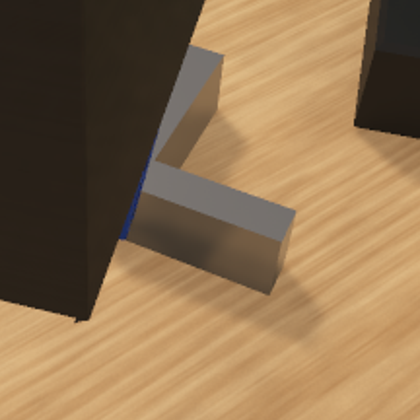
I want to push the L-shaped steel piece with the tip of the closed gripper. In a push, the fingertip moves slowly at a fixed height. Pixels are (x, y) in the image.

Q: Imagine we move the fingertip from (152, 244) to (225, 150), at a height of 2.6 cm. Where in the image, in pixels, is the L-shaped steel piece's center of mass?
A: (180, 171)

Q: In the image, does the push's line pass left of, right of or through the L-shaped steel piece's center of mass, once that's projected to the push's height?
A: Right of it

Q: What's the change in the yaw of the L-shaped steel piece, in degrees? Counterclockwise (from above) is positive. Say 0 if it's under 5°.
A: 25
